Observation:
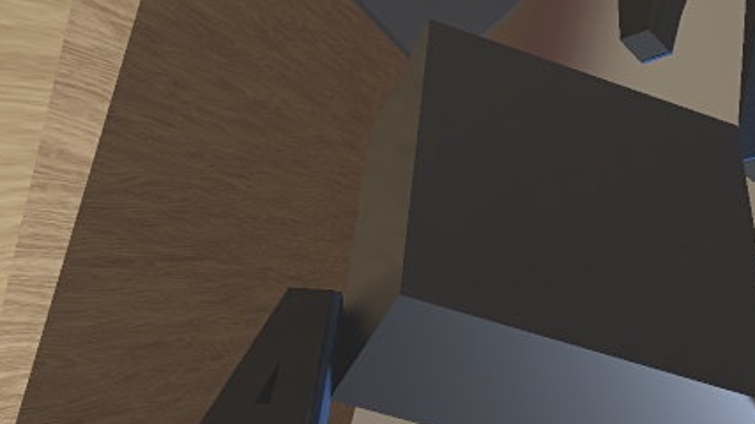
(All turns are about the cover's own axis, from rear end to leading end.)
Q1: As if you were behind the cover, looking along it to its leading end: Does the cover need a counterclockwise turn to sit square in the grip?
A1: yes

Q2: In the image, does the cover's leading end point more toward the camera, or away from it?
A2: away

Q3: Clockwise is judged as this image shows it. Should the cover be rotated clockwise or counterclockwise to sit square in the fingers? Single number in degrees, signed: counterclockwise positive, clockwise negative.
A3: 22

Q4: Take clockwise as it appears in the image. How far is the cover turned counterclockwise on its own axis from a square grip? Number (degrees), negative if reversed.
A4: -22
